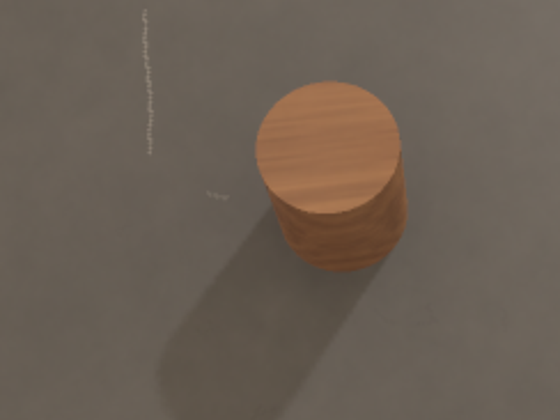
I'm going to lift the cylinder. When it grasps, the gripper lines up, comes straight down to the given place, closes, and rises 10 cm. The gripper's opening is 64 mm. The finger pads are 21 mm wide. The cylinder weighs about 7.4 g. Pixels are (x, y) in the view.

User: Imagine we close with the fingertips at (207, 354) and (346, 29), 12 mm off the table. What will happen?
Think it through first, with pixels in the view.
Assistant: Way in: clear.
The fingers overlap it by 17 mm from their tips.
Width at the pads: 22 mm
Once gripped, the pads press on it head-on.
Weight: about 7.4 g
Center of mass: (336, 180), 6 mm horizontally from the middle of where it's gripped
The pads can hold that.
Answer: It's held firmly, and lifts cleanly.
